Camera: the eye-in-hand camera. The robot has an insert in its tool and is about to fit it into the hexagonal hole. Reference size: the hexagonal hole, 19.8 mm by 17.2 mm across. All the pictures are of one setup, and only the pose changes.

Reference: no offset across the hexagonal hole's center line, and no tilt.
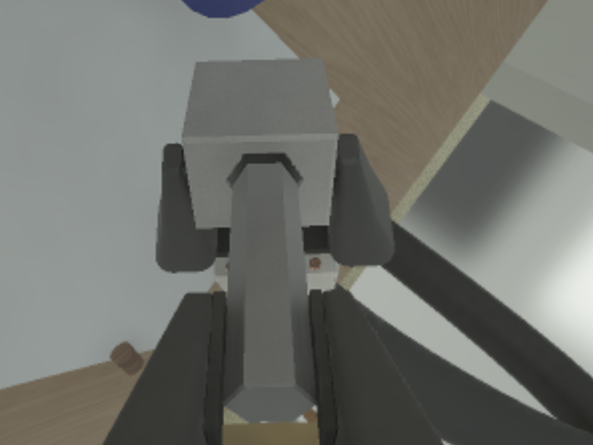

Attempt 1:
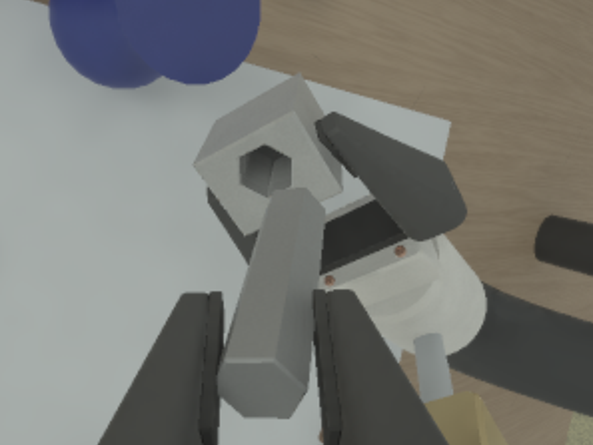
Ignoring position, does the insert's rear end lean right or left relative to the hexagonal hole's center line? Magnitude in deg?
2.8 deg left
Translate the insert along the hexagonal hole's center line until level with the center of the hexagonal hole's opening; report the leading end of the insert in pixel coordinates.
(299, 164)

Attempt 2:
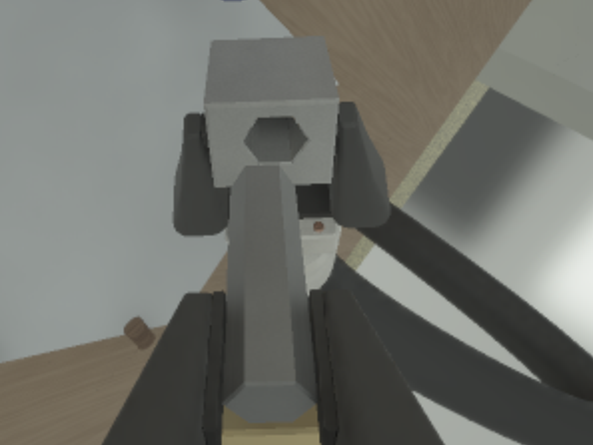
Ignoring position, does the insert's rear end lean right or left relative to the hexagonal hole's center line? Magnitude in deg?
0.2 deg right
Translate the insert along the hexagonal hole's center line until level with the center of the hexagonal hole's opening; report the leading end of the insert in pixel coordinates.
(261, 132)

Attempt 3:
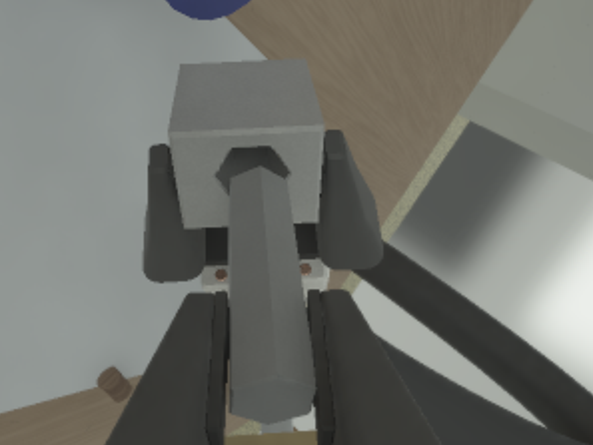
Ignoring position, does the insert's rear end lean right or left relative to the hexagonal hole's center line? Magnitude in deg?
0.0 deg
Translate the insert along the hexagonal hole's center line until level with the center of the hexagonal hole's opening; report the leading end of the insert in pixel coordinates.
(257, 186)

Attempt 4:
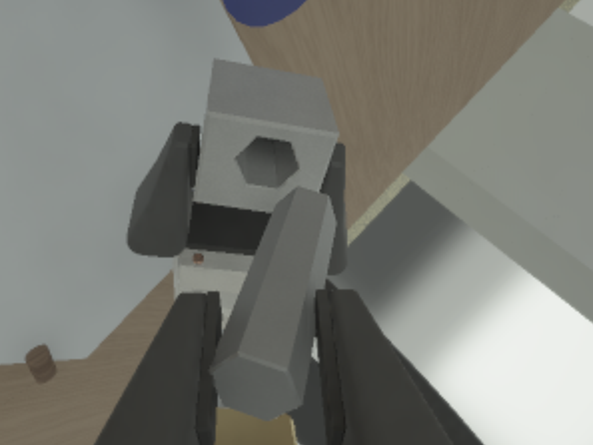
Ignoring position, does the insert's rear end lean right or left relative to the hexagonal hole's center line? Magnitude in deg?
14.0 deg left
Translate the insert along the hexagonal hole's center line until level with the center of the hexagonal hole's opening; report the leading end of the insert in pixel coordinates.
(299, 169)

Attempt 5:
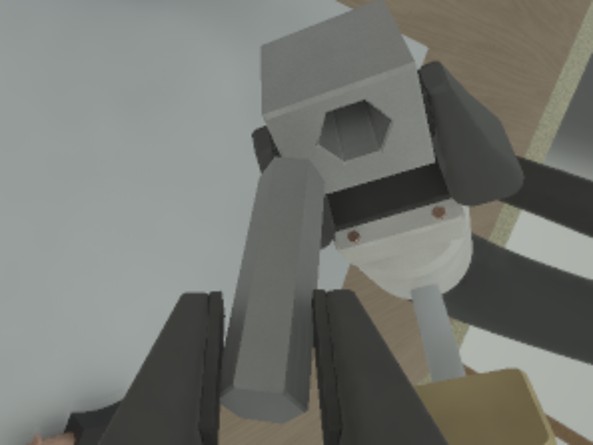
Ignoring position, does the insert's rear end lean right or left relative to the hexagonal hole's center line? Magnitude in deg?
9.1 deg left
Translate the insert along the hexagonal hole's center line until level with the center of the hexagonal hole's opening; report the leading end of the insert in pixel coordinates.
(290, 156)

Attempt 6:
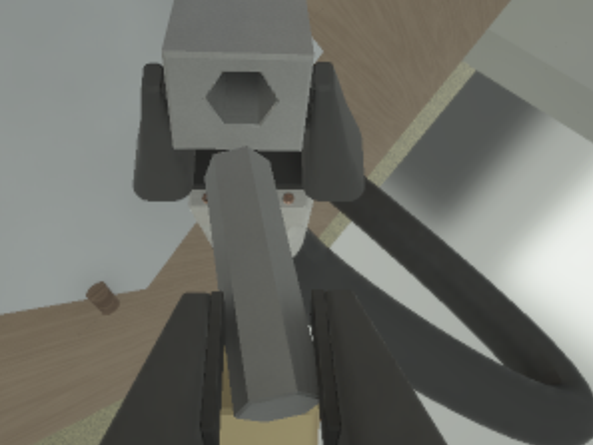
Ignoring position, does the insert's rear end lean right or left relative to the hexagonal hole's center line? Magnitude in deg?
9.3 deg right
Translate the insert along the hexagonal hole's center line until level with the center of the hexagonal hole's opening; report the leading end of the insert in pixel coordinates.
(238, 117)

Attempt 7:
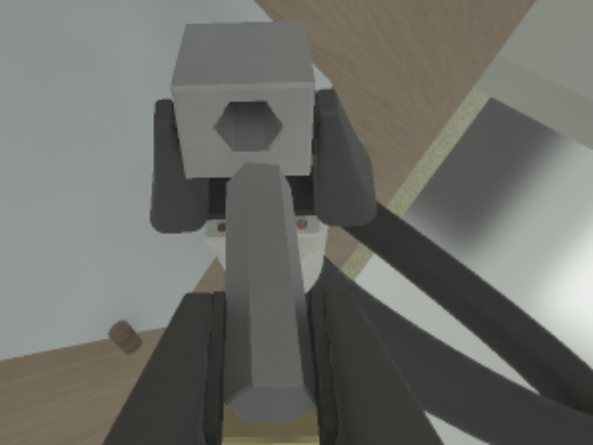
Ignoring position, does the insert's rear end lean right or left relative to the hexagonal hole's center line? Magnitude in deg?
2.0 deg right
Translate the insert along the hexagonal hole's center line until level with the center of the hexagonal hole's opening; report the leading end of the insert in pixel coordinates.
(258, 141)
